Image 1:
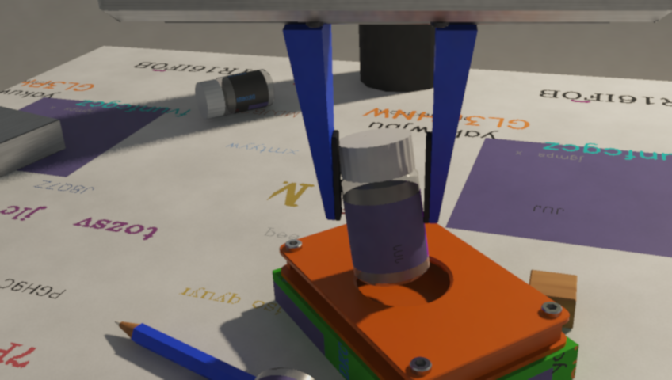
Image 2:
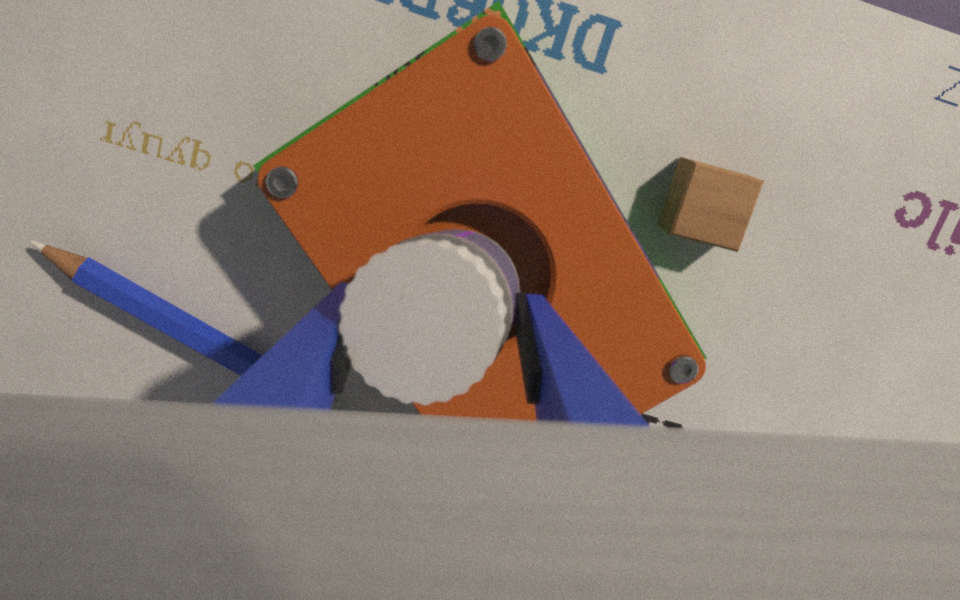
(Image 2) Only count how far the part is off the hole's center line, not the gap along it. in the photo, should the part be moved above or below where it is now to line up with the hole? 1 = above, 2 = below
1
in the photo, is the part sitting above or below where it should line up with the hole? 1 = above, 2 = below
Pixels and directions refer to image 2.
2
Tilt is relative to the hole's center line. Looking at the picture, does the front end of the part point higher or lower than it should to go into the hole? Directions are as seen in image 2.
lower
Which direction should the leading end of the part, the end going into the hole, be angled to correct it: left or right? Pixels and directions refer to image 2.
left
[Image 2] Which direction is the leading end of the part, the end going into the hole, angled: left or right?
right
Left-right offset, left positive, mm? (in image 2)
3.9 mm
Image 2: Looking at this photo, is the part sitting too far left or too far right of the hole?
It's sitting too far left.
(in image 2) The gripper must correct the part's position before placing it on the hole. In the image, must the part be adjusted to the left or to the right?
To the right
